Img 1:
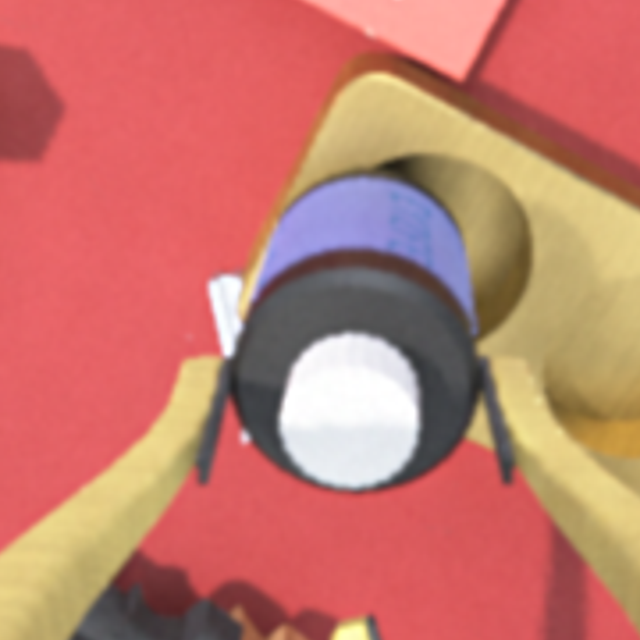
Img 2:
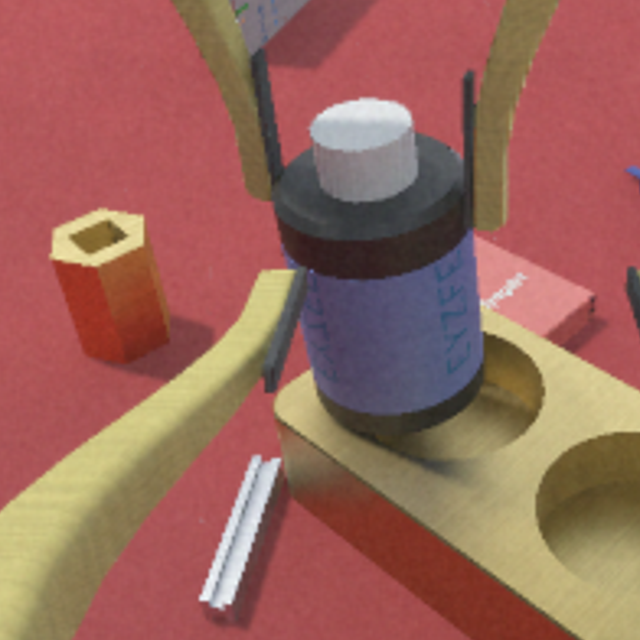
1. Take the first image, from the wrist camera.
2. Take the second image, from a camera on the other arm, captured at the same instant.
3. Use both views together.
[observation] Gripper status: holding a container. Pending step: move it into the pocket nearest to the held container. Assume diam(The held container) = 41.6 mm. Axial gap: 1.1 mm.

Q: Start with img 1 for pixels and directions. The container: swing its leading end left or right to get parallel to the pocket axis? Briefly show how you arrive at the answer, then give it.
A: Leading end at (368, 262)
50 mm back along its center line: (356, 367)
If it were straight, that would be at (371, 363)
The difference has a component of 15.2 px left
At about 5.87 px/mm, that's 15.2 / 5.87 = 2.6 mm
Its tail end leans asin(2.6 / 50) = 3° that way, so its leading end points right
Answer: left

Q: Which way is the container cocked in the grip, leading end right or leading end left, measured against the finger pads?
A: right

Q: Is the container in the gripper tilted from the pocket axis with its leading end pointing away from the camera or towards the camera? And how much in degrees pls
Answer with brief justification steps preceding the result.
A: Leading end at (368, 262)
50 mm back along its center line: (356, 367)
If it were straight, that would be at (371, 363)
The difference has a component of 2.6 px away from the camera
At about 5.31 px/mm, that's 2.6 / 5.31 = 0.5 mm
Its tail end leans asin(0.5 / 50) = 1° that way, so its leading end points towards the camera
Answer: 1° towards

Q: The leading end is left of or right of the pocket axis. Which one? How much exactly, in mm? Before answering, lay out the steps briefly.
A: Leading end at (368, 262), pocket at (425, 259)
Gap along the axis ≈ 1.1 mm
Pushed straight in, it lands at (367, 260)
Its miss has a component of 57.5 px left
Scale that way ≈ 4.7 px/mm
Offset = 57.5 / 4.7 = 12.2 mm
Answer: 12.2 mm left
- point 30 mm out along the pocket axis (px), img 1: (435, 313)
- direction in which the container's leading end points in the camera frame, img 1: [0.05, -0.46, 0.88]
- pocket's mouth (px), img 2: (450, 389)
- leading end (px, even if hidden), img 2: (401, 378)
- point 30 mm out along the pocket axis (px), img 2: (445, 294)
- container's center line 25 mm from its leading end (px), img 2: (389, 300)
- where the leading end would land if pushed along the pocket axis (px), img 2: (401, 382)

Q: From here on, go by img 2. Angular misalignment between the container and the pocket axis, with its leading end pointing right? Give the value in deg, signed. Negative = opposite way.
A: 3

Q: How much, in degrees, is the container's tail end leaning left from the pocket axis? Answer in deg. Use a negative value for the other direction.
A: 3

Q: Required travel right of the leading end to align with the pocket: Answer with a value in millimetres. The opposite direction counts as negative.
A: 11.7

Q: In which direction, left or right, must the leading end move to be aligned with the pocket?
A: right
